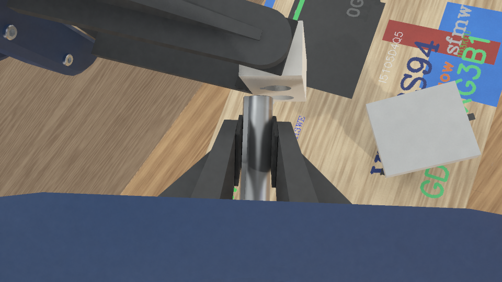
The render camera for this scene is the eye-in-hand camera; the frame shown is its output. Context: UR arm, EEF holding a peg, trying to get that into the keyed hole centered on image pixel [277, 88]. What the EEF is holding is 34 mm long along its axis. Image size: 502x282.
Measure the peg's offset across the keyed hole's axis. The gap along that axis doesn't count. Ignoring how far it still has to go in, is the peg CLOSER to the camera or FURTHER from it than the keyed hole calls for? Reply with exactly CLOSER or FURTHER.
FURTHER
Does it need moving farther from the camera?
No.
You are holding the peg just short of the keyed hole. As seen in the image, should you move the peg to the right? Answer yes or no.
Yes
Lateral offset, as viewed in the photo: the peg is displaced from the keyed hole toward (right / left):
Left
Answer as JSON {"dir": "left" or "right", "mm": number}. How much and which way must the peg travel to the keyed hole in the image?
{"dir": "right", "mm": 5.6}
